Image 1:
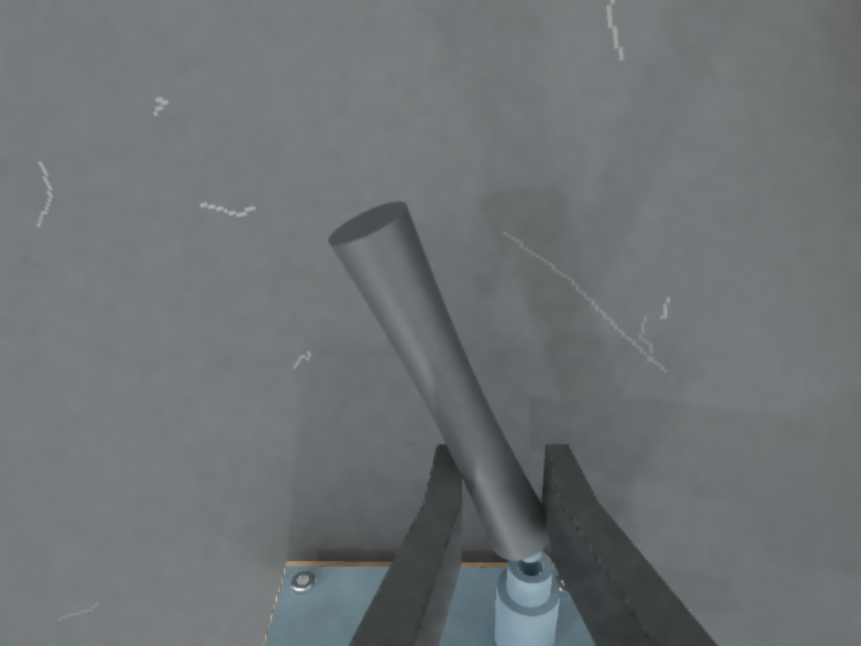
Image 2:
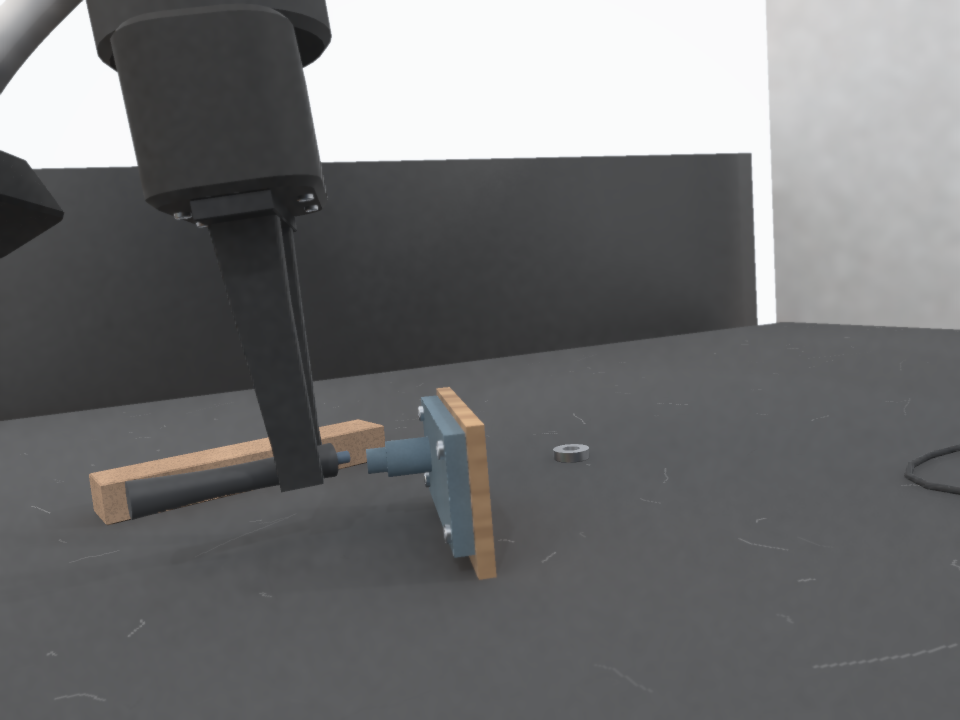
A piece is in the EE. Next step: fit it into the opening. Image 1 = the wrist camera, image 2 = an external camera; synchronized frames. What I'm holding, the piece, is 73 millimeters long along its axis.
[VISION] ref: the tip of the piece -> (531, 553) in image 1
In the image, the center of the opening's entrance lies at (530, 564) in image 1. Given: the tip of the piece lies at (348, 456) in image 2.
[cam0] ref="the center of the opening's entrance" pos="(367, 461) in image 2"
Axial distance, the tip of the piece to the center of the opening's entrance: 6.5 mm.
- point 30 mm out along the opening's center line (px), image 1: (540, 449)
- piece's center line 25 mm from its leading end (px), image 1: (485, 461)
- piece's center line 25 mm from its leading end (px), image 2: (279, 470)
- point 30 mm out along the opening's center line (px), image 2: (282, 471)
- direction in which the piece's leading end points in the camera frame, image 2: [0.85, -0.12, 0.51]
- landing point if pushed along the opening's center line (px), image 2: (366, 454)
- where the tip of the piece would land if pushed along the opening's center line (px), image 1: (529, 576)

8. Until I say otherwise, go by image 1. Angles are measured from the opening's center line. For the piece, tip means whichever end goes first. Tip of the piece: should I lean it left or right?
Left.

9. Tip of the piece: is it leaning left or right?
Right.

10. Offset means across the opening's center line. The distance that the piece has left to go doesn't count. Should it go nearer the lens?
No

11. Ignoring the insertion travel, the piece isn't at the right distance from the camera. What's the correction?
Move it farther from the camera.
